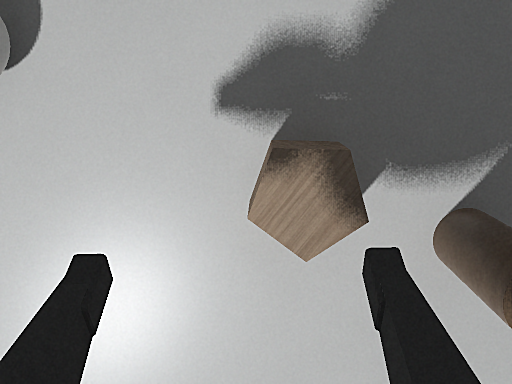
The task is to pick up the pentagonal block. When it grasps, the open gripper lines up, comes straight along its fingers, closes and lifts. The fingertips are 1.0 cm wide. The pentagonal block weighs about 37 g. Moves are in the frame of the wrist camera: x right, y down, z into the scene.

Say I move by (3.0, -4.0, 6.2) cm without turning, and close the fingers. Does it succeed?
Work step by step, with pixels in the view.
Open fingertips: (221, 153) and (401, 148)
Their height above the table: 2.4 cm
Way in: clear.
The fingers overlap it by 1.3 cm from their tips.
Width at the pads: 3.9 cm
Once gripped, the pads press on it about 20° from head-on.
Weight: about 37 g
Center of mass: (305, 192)
The pads can hold that.
Answer: Yes.
